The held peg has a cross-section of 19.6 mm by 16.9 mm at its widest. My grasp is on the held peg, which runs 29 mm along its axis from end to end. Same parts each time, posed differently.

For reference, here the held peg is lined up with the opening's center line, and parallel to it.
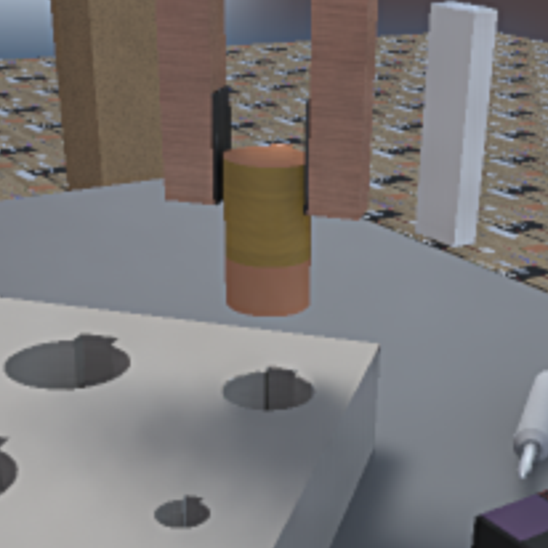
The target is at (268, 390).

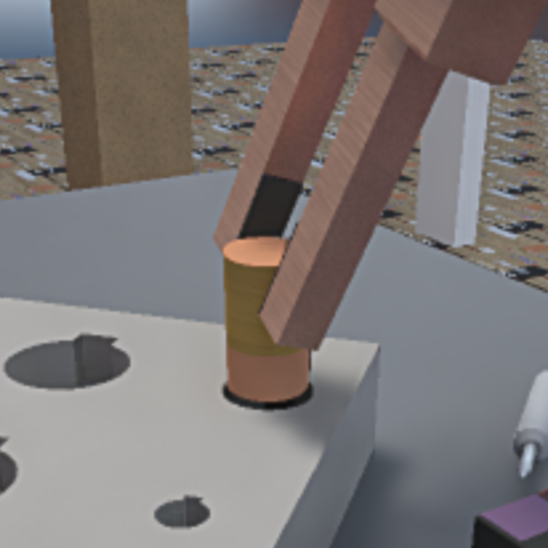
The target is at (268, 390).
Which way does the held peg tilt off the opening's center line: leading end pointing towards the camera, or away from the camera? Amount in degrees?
away, 2°
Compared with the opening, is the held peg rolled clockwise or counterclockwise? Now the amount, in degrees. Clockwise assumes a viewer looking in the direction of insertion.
clockwise, 29°
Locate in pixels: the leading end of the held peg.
(267, 383)
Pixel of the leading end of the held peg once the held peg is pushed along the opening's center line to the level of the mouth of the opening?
(267, 390)

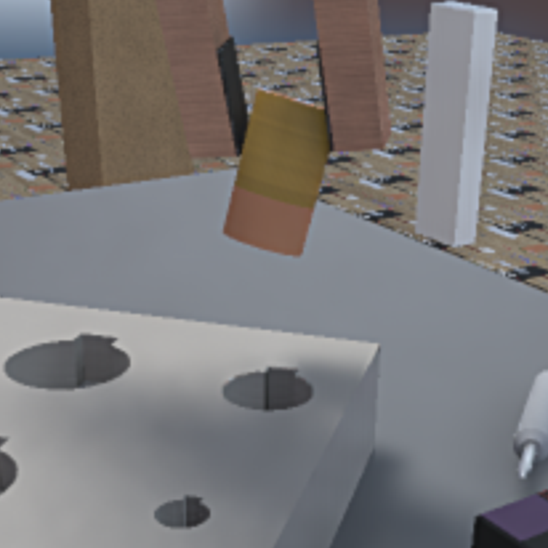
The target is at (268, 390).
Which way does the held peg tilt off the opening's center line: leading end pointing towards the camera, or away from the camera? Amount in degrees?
towards, 10°
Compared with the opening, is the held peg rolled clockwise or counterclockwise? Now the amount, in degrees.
counterclockwise, 10°
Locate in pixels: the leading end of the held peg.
(262, 243)
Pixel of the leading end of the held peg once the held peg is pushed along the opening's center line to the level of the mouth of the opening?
(262, 368)

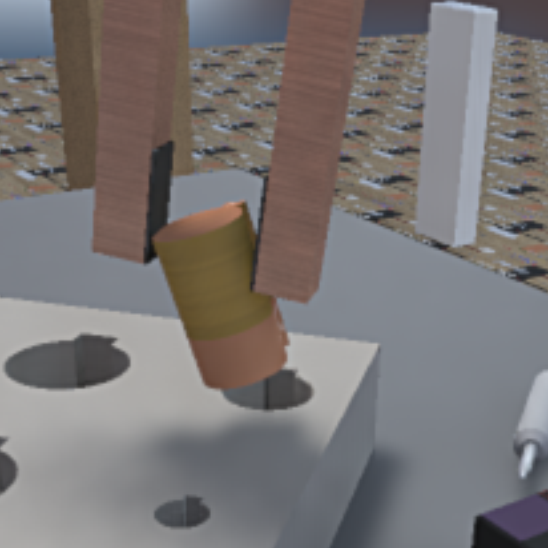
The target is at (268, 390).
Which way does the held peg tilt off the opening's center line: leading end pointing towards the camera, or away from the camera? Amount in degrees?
towards, 2°
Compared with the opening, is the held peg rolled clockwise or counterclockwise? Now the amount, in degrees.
clockwise, 25°
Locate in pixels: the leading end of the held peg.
(245, 368)
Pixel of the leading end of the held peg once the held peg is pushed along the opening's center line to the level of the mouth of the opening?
(246, 428)

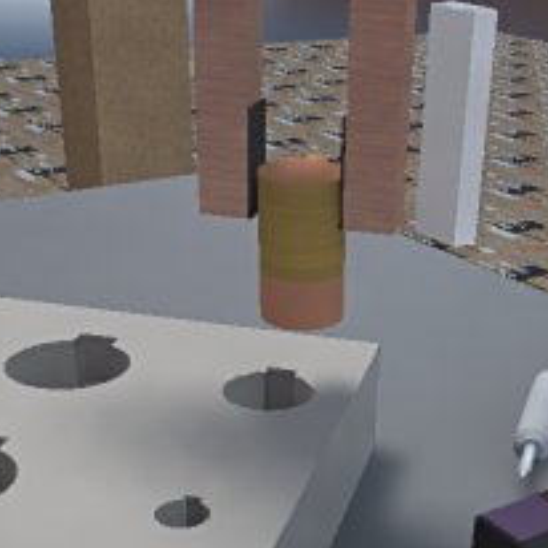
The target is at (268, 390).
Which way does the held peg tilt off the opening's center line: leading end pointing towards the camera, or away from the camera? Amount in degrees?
away, 2°
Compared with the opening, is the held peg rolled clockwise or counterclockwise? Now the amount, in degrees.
clockwise, 1°
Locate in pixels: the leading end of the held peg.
(302, 313)
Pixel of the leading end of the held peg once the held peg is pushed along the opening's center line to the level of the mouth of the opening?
(300, 393)

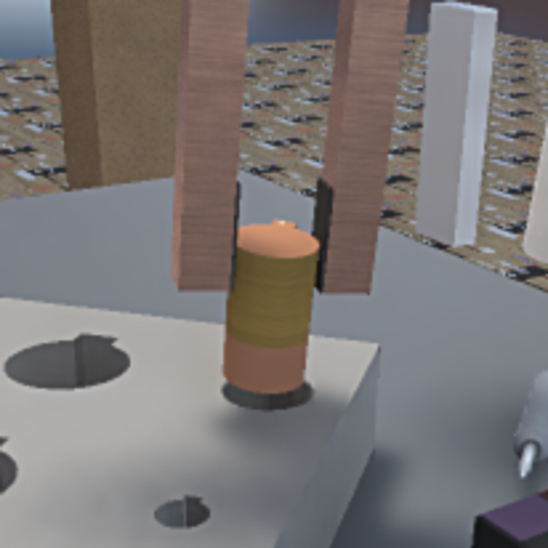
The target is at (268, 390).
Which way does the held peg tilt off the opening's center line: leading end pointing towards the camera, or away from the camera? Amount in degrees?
away, 4°
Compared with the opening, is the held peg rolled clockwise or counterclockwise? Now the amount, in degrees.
counterclockwise, 5°
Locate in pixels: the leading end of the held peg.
(263, 373)
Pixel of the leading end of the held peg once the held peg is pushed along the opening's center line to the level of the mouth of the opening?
(263, 396)

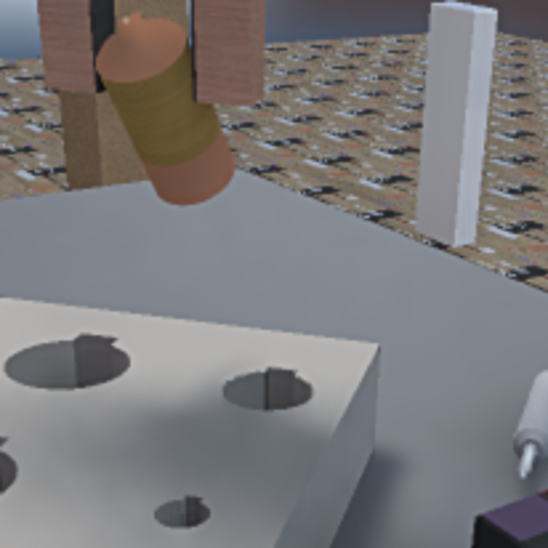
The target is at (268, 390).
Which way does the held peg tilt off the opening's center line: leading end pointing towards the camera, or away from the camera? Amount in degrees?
away, 27°
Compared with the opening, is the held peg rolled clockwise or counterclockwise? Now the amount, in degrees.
counterclockwise, 28°
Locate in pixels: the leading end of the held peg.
(194, 174)
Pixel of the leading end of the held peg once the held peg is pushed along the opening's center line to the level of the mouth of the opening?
(201, 369)

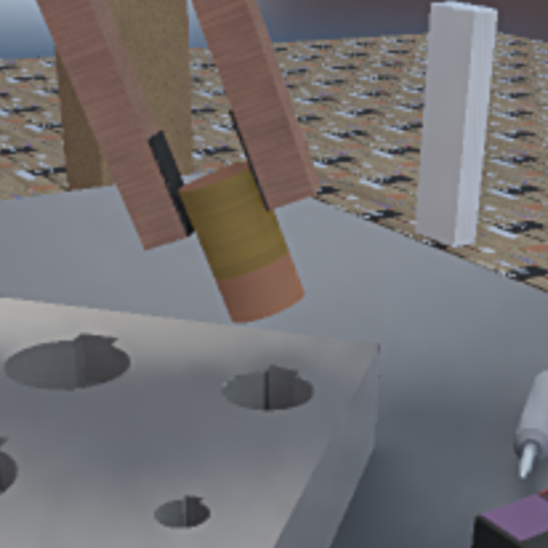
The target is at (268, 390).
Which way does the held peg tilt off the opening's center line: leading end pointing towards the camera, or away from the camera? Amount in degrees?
towards, 5°
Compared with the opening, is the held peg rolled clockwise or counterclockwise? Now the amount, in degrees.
counterclockwise, 6°
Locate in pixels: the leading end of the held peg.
(268, 306)
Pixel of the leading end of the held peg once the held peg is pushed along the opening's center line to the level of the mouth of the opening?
(268, 364)
